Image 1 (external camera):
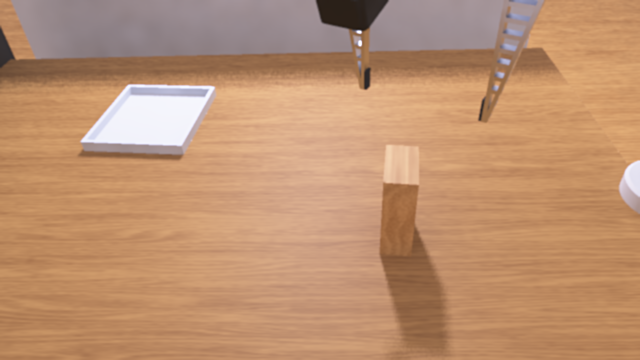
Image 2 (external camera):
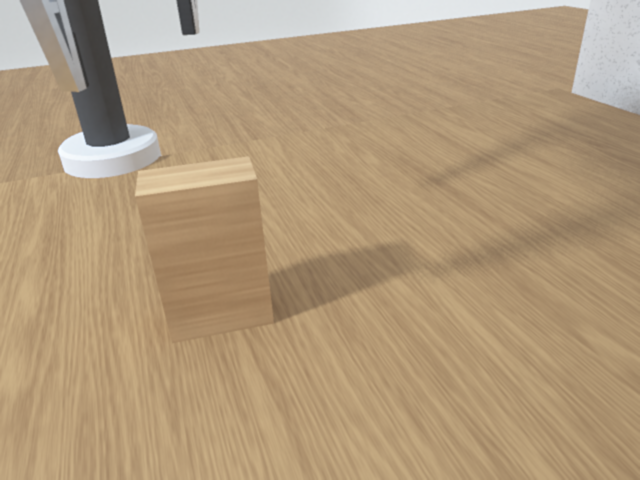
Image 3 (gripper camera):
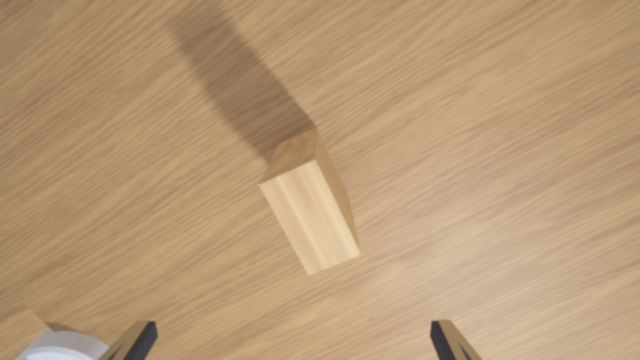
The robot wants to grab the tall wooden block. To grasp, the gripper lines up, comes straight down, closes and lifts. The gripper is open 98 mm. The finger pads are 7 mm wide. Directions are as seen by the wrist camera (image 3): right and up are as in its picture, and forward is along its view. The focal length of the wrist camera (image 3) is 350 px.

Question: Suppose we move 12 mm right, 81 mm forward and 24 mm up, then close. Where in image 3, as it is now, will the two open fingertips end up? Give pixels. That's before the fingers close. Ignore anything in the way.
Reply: (242, 230) and (408, 230)

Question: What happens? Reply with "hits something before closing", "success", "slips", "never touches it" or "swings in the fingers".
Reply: success

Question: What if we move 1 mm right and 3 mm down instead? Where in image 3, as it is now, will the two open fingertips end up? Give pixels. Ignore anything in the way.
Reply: (159, 337) and (432, 336)

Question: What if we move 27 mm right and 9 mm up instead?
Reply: (231, 303) and (503, 303)

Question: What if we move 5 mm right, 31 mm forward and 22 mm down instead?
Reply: (201, 349) and (420, 348)

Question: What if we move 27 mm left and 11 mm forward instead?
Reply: (102, 315) and (352, 315)

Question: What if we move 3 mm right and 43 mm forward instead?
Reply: (204, 290) and (407, 290)

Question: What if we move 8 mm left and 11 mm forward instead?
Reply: (150, 316) and (401, 315)
